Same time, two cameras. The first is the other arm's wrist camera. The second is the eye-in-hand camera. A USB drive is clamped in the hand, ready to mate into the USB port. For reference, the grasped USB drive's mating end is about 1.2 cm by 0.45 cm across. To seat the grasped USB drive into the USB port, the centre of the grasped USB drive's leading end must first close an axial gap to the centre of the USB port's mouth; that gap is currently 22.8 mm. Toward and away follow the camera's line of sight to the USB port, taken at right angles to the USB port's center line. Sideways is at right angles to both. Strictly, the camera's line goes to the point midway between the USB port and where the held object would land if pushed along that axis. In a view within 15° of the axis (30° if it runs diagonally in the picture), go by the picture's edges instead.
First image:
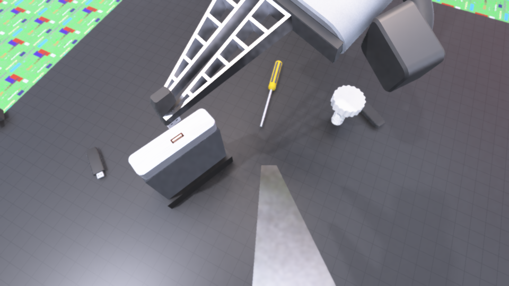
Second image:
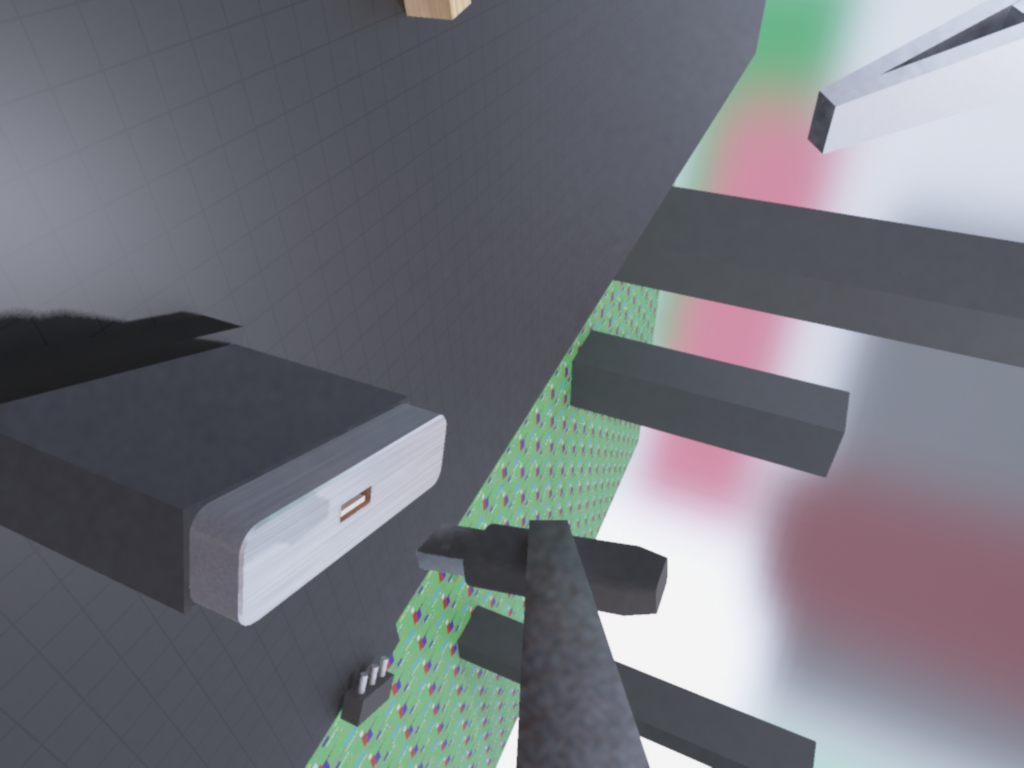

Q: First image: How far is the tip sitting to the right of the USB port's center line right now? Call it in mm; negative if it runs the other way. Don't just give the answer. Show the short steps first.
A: Tip at (173, 122), USB port at (177, 138)
Gap along the axis ≈ 22.8 mm
Pushed straight in, it lands at (180, 135)
Its miss has a component of 4.6 px to the right
Scale that way ≈ 1.13 px/mm
Offset = 4.6 / 1.13 = 4.1 mm
=> 4.1
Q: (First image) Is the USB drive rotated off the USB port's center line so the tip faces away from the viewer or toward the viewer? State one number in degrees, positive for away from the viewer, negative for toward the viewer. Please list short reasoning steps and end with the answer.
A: Tip at (173, 122)
50 mm back along its center line: (160, 95)
If it were straight, that would be at (151, 84)
The difference has a component of 12.3 px toward the viewer
At about 1.23 px/mm, that's 12.3 / 1.23 = 10.0 mm
Its tail end leans asin(10.0 / 50) = 12° that way, so its tip points away from the viewer
=> 12
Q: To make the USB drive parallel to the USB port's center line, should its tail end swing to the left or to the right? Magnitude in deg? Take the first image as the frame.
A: 1° left
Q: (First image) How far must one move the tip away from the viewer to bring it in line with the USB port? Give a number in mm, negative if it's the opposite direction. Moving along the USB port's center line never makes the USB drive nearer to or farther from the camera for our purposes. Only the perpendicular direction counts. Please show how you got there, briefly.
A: The first image: tip at (173, 122), USB port at (177, 138)
The second image: tip at (430, 544), USB port at (356, 503)
Let g be the gap along the axis, d the offset away from the first image's camera, and s the offset to the right in the first image
s ≈ 4.1 mm
In the first image it looks 12.4 mm out along the axis: 0.51 g + 0.86 d - 0.01 s = 12.4
In the second image it looks 18.6 mm out along the axis: 0.88 g + 0.22 d - 0.42 s = 18.6
Solving: g = 22.9 mm, d = 0.9 mm
=> -0.9
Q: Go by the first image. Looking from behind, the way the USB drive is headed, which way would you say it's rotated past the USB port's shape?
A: Counterclockwise.
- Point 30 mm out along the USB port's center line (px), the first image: (166, 121)
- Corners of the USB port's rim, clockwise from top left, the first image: (169, 140), (181, 132), (184, 135), (172, 143)
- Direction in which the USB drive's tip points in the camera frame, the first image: [-0.13, 0.28, 0.95]
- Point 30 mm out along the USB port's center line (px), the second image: (467, 545)
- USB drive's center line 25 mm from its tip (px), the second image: (534, 562)
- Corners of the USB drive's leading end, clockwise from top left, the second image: (441, 522), (443, 539), (418, 568), (415, 550)
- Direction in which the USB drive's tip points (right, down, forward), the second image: [-0.92, -0.06, 0.39]
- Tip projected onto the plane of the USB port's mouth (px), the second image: (345, 512)
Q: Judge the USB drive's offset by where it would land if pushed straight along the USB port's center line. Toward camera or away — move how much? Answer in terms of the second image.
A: 3.2 mm away from the camera.
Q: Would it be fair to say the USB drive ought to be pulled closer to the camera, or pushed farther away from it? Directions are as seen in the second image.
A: pushed
